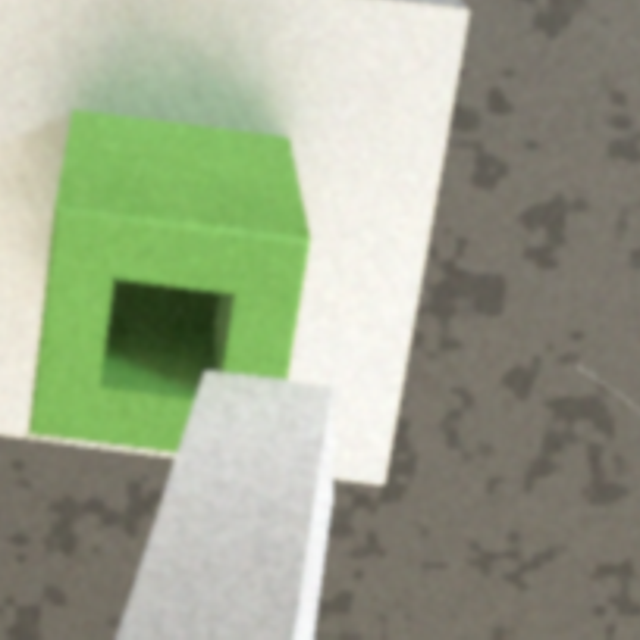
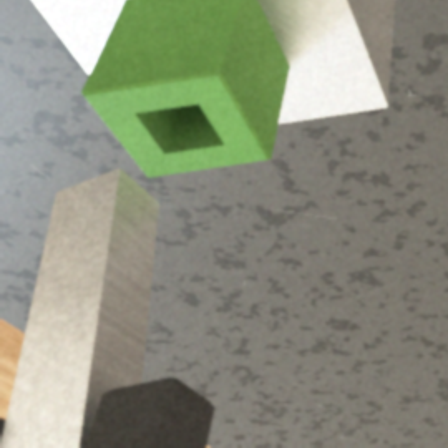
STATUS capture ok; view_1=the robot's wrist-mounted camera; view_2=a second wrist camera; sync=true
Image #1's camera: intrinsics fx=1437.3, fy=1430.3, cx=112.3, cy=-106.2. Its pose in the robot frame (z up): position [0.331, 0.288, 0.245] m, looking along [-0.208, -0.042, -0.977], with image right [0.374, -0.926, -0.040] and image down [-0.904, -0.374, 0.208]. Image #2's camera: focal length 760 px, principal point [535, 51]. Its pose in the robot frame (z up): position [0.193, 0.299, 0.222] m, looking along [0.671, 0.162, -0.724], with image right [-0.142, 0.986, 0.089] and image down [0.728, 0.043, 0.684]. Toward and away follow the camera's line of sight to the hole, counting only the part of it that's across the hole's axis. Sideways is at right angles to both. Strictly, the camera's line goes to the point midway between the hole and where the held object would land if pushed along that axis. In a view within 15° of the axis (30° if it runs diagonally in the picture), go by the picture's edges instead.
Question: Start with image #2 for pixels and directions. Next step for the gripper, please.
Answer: Tilt the held piece's tail end 9° left and 6° away from the camera, pivoting on its leading end. Turn it 7° clockwise, as seen from its tail end. Move the held piece 6 mm right and 4 mm toward the camera. Then guide it straight in.
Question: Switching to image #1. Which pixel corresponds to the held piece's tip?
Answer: [267, 435]
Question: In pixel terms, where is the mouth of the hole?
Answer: [166, 341]
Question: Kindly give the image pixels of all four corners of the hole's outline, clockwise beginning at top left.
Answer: [113, 278], [235, 294], [218, 403], [99, 387]
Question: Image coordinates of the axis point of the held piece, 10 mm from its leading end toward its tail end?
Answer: [248, 523]
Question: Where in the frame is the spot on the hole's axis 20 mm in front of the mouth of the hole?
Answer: [165, 509]
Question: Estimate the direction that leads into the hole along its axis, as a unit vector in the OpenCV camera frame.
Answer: [0.04, -0.21, 0.98]
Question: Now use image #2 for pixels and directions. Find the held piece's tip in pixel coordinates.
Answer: [109, 197]
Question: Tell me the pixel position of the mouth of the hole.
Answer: [181, 129]
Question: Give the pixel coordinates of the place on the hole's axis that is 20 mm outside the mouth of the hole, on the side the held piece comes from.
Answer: [140, 253]
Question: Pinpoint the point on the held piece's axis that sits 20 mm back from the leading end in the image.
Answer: [87, 335]
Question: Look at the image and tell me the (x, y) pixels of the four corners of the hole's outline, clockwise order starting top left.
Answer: [134, 113], [198, 103], [225, 145], [164, 154]
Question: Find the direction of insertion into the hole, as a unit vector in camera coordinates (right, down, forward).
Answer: [-0.09, -0.68, 0.72]
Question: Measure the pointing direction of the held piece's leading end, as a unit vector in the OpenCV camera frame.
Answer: [-0.27, -0.65, 0.71]
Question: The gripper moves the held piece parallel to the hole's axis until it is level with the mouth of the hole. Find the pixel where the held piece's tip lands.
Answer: [132, 136]
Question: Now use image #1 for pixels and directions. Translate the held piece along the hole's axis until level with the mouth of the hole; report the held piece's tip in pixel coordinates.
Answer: [258, 354]
